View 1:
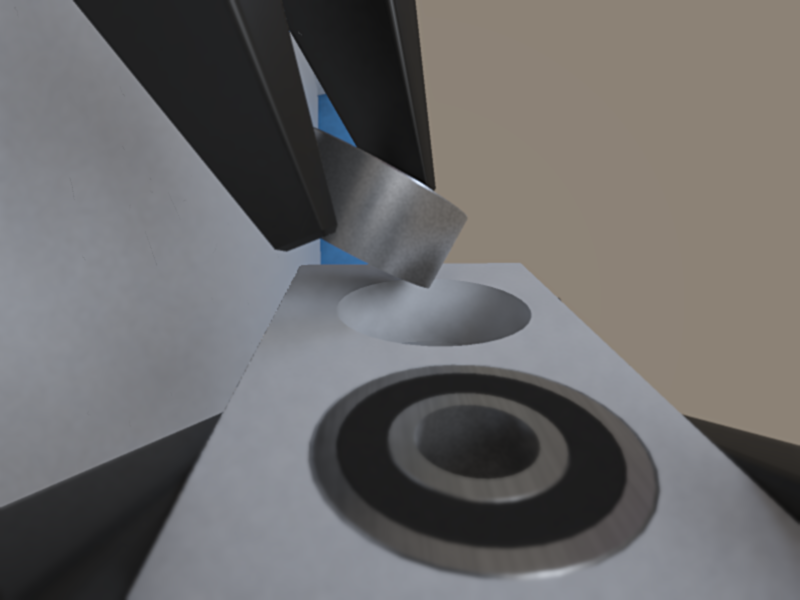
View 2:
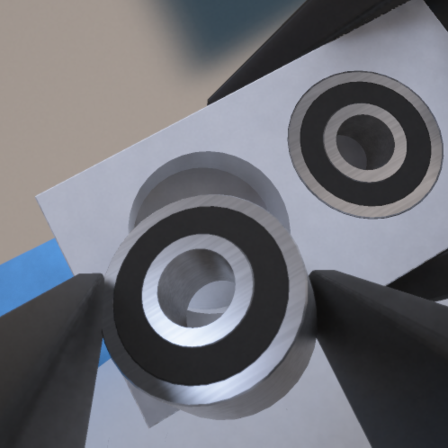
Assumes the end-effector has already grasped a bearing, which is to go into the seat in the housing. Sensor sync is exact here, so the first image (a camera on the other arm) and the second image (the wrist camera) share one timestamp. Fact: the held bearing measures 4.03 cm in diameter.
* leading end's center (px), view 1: x=349, y=243
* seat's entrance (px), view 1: x=432, y=306
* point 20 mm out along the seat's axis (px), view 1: x=435, y=212
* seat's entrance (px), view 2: x=209, y=229
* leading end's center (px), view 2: x=220, y=314
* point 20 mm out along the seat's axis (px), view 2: x=217, y=217
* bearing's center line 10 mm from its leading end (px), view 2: x=206, y=299
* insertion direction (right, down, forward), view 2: [0.00, 0.23, 0.97]
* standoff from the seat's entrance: 11.7 mm
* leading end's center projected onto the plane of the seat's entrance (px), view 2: x=214, y=311
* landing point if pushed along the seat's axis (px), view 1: x=350, y=294
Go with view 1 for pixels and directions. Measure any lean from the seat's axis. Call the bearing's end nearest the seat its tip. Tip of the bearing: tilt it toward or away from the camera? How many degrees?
Away, 10.1°
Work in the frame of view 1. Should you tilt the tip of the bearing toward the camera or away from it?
away
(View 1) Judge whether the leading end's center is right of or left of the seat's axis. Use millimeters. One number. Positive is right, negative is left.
-18.1
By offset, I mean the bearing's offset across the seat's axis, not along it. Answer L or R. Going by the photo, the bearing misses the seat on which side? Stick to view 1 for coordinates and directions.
L
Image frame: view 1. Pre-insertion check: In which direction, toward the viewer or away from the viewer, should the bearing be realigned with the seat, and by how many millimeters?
Toward the viewer, 8.2 mm
